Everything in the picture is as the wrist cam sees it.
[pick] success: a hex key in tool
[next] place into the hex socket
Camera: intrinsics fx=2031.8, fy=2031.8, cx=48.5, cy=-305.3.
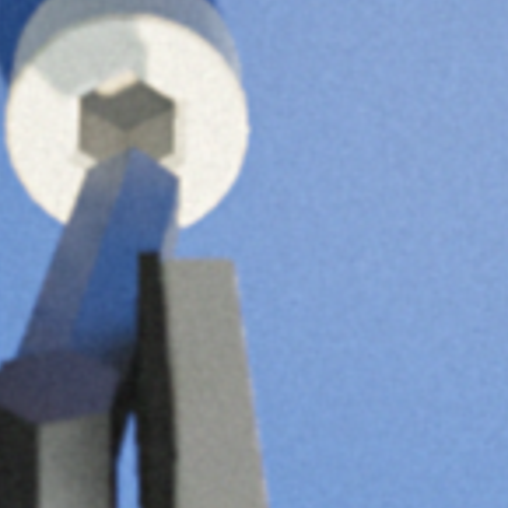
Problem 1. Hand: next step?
Swing the hex key's tail end 8 degrees to the right, pivoting on its tip. Shift the hex key 0.6 mm to the left. Then guide it straight in.

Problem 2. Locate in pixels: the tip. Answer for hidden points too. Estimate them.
(134, 194)

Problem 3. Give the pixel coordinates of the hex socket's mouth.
(125, 129)

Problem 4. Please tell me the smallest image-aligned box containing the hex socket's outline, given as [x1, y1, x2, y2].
[75, 78, 176, 180]

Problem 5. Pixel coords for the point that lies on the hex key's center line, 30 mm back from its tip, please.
(56, 440)

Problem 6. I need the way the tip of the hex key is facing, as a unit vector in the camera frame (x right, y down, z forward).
[0.19, -0.23, 0.96]

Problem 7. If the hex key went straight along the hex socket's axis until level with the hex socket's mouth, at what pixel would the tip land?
(134, 129)

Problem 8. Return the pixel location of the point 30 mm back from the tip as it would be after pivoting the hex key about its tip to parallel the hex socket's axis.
(132, 429)

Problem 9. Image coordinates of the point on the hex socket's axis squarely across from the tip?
(124, 194)

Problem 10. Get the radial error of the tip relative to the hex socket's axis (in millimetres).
0.6 mm
